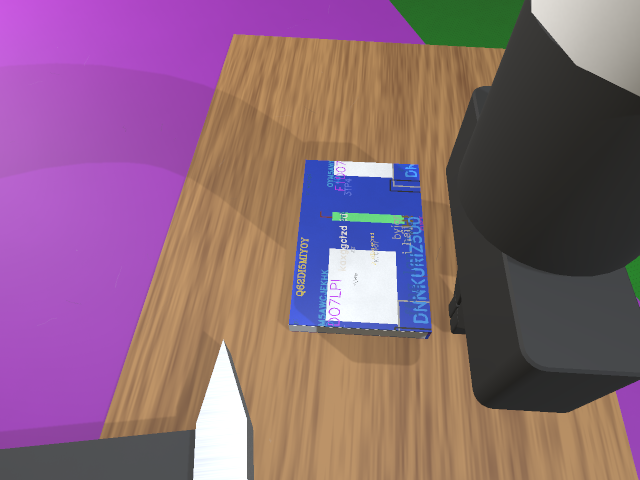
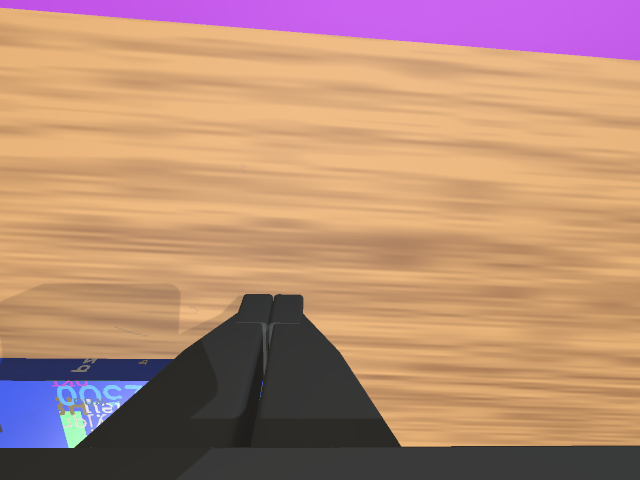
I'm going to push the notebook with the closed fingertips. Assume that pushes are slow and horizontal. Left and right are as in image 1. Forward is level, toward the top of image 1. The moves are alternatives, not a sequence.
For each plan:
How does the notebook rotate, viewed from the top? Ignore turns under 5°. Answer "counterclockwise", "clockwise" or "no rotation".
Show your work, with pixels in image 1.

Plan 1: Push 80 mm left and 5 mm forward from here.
Center of mass: [360, 239]
Path: [464, 319] to [335, 312]
Looking along the push, its line passes 56 mm left of the center of mass.
Pushing on the left turns it clockwise.
Answer: clockwise

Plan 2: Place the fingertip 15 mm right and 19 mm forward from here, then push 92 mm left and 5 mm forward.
Center of mass: [360, 239]
Path: [482, 292] to [340, 284]
Looking along the push, its line passes 36 mm left of the center of mass.
Pushing on the left turns it clockwise.
Answer: clockwise

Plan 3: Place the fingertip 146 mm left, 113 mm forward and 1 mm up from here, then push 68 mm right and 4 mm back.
Center of mass: [360, 239]
Path: [246, 179] to [336, 183]
Looking along the push, its line passes 49 mm left of the center of mass.
Pushing on the left turns it clockwise.
Answer: clockwise

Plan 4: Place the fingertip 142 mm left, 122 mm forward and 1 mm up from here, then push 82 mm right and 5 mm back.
Center of mass: [360, 239]
Path: [252, 170] to [358, 174]
Looking along the push, its line passes 58 mm left of the center of mass.
Pushing on the left turns it clockwise.
Answer: clockwise

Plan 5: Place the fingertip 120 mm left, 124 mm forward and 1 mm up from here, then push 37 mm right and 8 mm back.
Center of mass: [360, 239]
Path: [280, 167] to [328, 175]
Looking along the push, its line passes 52 mm left of the center of mass.
Pushing on the left turns it clockwise.
Answer: clockwise
